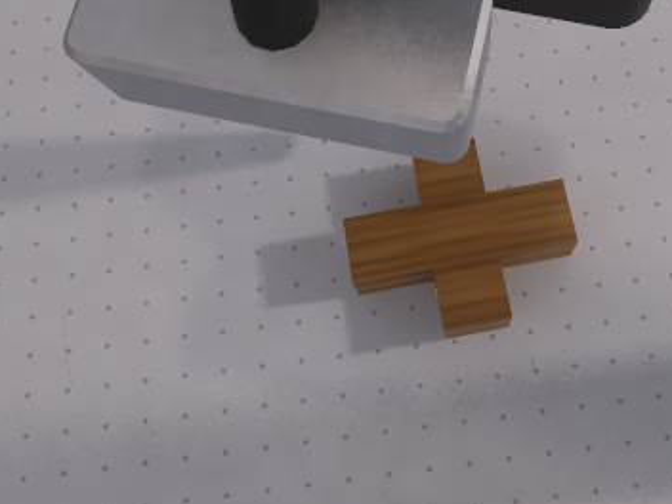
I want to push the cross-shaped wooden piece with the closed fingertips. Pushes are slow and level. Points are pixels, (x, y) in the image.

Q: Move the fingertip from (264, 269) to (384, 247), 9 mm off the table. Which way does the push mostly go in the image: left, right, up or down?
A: right

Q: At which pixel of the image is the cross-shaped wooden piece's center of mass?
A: (459, 237)

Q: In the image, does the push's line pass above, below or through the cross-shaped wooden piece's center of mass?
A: Through it

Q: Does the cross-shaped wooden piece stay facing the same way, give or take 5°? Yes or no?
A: Yes
